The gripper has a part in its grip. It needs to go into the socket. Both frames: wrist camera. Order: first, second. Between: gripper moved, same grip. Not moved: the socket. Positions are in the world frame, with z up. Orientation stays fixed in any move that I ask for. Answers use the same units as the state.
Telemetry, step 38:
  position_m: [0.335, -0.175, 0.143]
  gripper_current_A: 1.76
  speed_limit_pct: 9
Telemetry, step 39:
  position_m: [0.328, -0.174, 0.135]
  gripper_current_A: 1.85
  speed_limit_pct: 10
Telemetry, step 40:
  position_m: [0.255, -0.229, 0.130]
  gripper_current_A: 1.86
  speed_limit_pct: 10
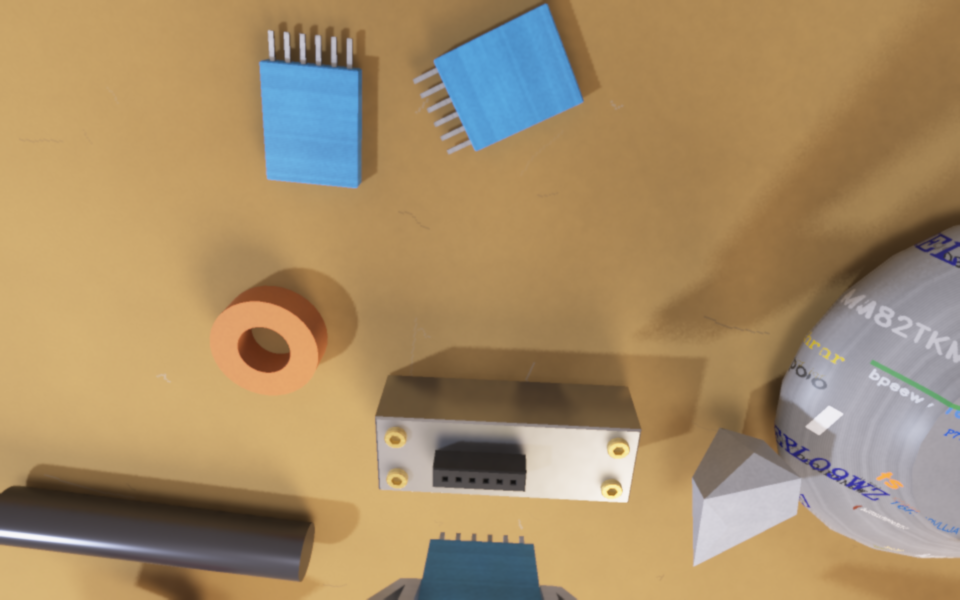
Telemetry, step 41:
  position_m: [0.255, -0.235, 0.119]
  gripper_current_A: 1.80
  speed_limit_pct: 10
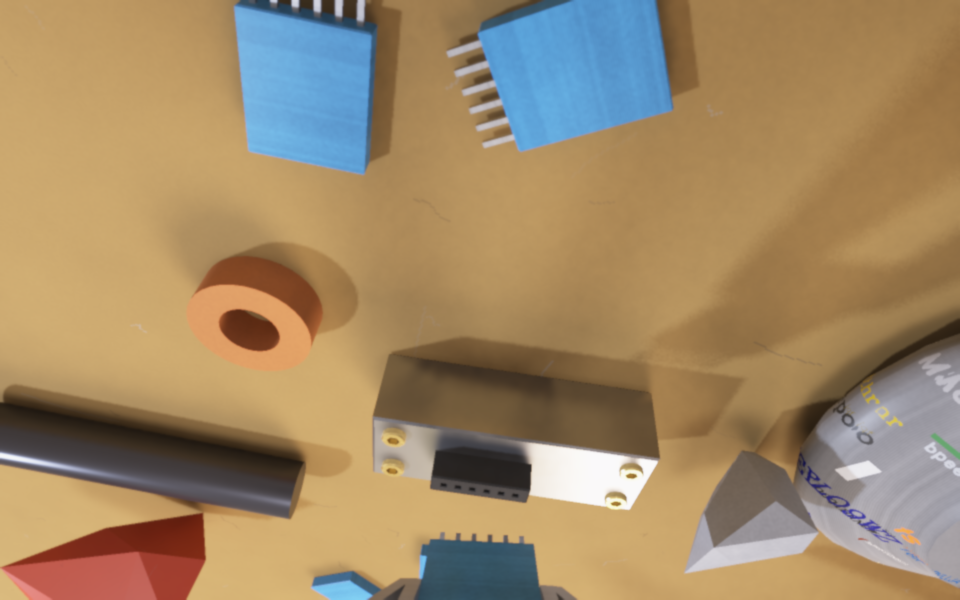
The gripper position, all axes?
[0.255, -0.235, 0.119]
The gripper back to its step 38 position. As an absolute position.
[0.335, -0.175, 0.143]
